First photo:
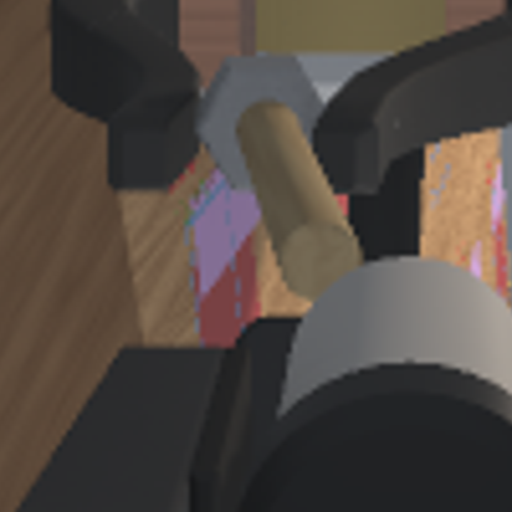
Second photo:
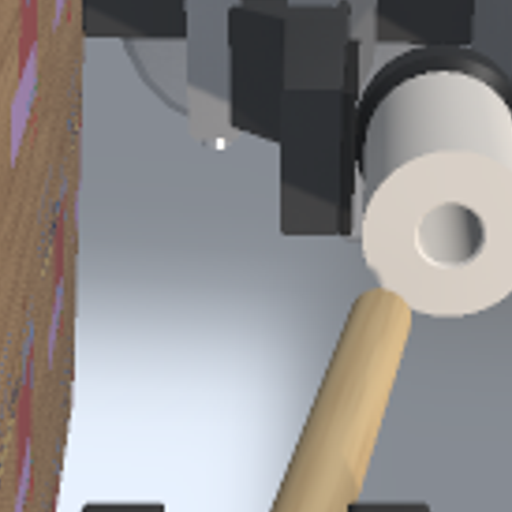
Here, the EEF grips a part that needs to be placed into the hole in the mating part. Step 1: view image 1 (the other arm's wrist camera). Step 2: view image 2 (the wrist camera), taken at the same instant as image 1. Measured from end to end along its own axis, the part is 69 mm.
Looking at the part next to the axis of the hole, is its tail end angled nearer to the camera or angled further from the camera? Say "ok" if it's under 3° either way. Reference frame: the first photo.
ok

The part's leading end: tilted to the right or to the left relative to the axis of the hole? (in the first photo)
right

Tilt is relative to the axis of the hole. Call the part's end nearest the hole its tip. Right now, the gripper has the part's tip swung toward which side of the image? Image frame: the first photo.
Right

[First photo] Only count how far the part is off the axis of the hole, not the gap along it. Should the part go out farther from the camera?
Yes

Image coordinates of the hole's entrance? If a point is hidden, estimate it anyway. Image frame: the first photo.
(409, 373)

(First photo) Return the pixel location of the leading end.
(321, 263)

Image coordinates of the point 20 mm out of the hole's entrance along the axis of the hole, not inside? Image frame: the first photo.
(409, 305)

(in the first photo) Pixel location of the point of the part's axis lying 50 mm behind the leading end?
(273, 146)

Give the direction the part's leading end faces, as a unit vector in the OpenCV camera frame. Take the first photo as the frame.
[0.14, 0.19, -0.97]

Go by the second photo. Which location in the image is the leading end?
(381, 315)

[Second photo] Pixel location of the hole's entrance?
(450, 235)

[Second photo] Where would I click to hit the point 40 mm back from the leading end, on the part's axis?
(315, 501)

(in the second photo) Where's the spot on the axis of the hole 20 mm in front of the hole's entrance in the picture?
(458, 311)

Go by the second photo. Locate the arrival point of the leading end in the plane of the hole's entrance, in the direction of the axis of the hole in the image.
(381, 301)

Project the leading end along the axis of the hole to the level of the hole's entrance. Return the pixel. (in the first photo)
(319, 276)
